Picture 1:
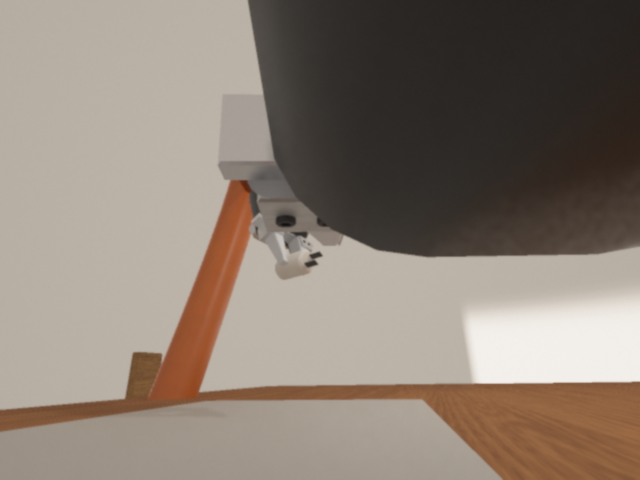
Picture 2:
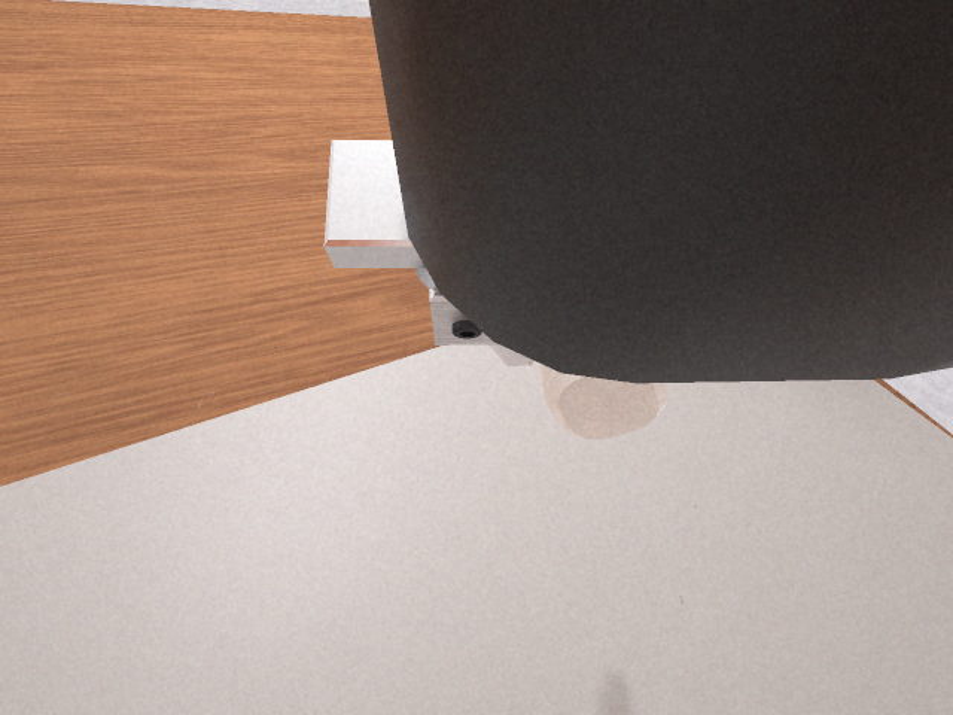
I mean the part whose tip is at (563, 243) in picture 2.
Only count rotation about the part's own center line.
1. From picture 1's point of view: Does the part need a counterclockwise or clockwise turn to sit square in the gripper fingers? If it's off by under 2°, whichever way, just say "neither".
counterclockwise
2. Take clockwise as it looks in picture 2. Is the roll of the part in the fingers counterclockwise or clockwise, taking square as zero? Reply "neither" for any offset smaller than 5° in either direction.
counterclockwise
